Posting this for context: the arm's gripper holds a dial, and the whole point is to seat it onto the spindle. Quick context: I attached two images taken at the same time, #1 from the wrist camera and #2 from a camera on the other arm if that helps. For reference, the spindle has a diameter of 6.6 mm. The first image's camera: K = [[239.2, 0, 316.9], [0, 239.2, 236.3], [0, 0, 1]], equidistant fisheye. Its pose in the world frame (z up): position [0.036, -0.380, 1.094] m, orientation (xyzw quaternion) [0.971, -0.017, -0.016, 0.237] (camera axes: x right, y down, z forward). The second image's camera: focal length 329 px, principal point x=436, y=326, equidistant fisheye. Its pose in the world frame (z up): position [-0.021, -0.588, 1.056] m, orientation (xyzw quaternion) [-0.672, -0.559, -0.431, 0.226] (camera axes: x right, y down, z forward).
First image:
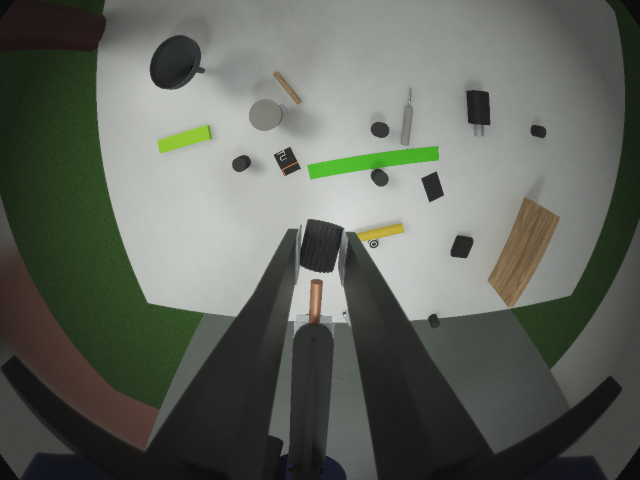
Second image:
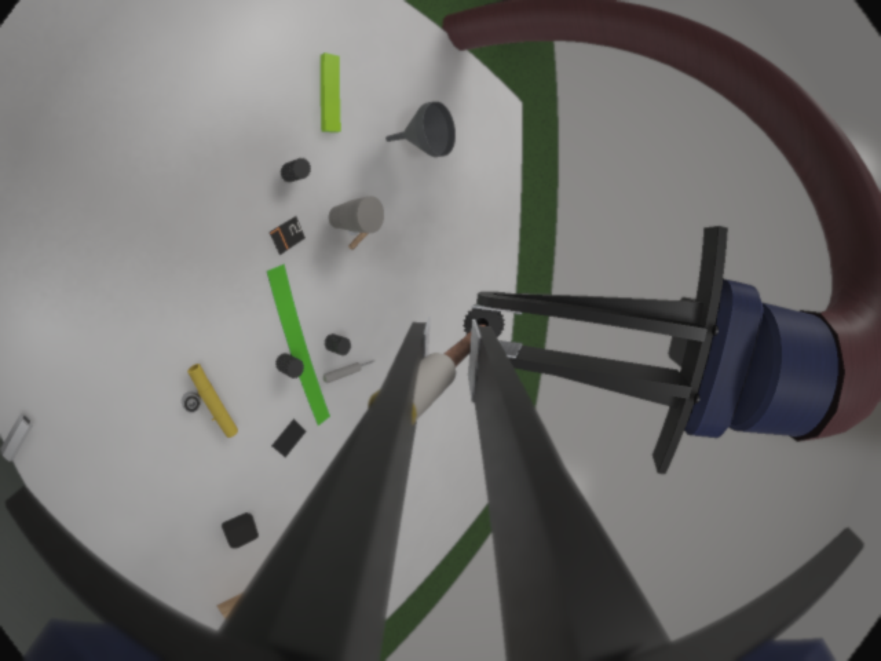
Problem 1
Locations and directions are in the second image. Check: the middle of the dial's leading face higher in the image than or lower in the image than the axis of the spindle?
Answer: Higher
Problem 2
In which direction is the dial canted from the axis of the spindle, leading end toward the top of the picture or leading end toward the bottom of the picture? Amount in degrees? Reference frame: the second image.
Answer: Up, 10 degrees
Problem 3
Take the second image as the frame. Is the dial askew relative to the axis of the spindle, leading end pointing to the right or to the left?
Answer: Right
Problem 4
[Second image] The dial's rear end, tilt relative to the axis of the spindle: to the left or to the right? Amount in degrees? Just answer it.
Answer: Left, 6 degrees
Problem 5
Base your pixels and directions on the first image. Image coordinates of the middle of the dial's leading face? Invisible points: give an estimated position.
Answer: x=315, y=265
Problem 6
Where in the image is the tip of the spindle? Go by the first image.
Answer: x=316, y=281
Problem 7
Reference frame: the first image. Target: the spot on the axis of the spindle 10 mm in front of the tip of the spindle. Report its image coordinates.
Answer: x=317, y=264
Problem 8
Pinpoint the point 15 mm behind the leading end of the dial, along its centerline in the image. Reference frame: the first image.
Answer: x=322, y=238
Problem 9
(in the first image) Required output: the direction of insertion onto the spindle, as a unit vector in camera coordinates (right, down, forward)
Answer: [-0.05, 0.96, 0.28]
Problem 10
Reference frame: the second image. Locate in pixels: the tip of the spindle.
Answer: x=482, y=331
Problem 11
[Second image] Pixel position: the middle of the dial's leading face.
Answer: x=481, y=324
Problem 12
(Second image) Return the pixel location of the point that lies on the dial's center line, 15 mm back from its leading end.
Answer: x=486, y=323
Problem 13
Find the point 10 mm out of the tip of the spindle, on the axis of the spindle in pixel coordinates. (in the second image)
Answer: x=487, y=326
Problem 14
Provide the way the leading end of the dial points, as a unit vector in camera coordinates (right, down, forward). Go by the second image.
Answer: [-0.28, 0.05, -0.96]
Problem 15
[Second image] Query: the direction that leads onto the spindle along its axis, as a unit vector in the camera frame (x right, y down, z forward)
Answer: [-0.38, 0.22, -0.90]
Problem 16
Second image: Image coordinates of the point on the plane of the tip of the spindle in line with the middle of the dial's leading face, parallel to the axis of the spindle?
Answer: x=477, y=328
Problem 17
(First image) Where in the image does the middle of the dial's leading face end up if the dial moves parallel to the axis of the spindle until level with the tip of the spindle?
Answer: x=314, y=279
